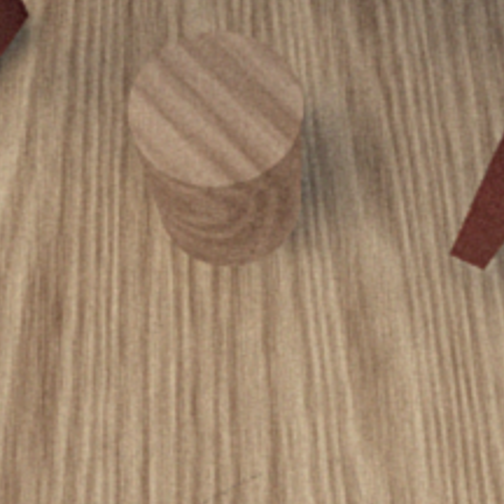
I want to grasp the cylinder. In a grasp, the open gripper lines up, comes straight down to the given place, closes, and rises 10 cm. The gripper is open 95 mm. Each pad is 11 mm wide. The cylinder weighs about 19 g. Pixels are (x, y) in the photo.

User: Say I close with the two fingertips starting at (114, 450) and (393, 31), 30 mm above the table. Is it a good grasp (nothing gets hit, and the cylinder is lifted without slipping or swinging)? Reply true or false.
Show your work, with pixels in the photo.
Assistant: Way in: clear.
The fingers overlap it by 12 mm from their tips.
They only catch its edge, so the first finger pushes it aside.
Answer: false
